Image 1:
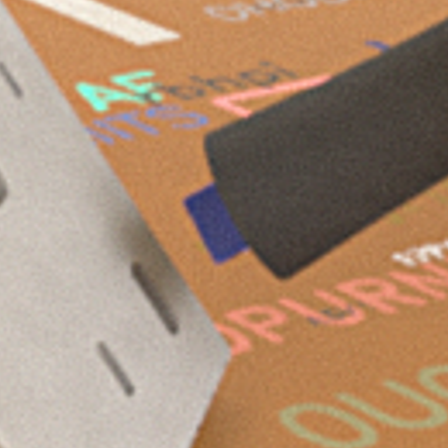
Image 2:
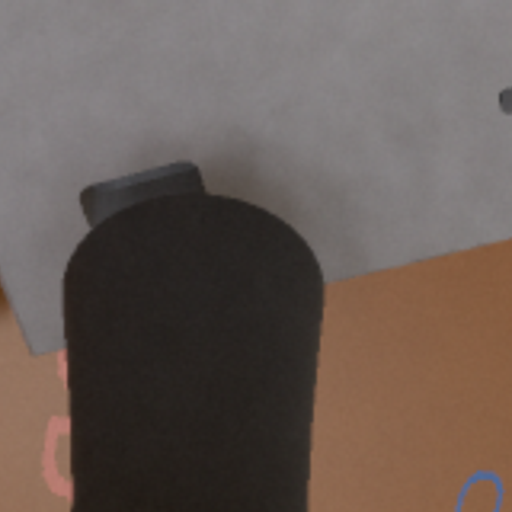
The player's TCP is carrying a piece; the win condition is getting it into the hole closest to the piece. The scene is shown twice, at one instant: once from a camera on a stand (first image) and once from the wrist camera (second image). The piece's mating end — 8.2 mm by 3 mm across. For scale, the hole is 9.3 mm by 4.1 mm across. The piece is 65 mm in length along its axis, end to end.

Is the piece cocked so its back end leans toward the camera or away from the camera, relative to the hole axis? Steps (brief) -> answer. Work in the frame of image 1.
Tip at x=201, y=231
20 mm back along its center line: x=363, y=143
If it were straight, that would be at x=360, y=142
The difference has a component of 2.7 px away from the camera
At about 2.56 px/mm, that's 2.7 / 2.56 = 1.1 mm
Its back end leans asin(1.1 / 20) = 3° that way, so its tip points toward the camera
Answer: away
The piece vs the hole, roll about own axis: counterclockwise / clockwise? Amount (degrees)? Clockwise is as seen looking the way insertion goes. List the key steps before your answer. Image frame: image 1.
Across its tip, its midline runs from x=185, y=200 to x=218, y=263
Matched to the hole, that would run from x=183, y=202 to x=220, y=261
So it's rolled about 16° clockwise
Answer: clockwise, 16°
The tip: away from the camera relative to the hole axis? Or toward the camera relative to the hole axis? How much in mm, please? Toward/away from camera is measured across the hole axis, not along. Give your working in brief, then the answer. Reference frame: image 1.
Image 1: tip at x=201, y=231, hole at x=154, y=298
Image 2: tip at x=193, y=246, hole at x=142, y=197
Let g be the gap along the axis, d the offset away from image 1's camera, and s the offset downward in image 1
s ≈ -3.9 mm
In image 1 it looks 7.9 mm out along the axis: 0.93 g + 0.36 d = 7.9
In image 2 it looks 3.2 mm out along the axis: 0.52 g + 0.85 d + 0.1 s = 3.2
Solving: g = 9.0 mm, d = -1.3 mm
Answer: toward, 1.3 mm
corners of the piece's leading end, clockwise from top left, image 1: x=181, y=201, x=189, y=199, x=221, y=262, x=214, y=264
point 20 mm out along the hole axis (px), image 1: x=308, y=213
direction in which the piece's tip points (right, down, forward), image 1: [-0.80, 0.43, 0.43]
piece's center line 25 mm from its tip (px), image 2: x=190, y=485
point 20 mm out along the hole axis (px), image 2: x=137, y=356
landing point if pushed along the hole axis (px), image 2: x=194, y=179
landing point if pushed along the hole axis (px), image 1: x=134, y=269
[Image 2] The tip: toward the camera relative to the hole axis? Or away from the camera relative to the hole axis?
toward
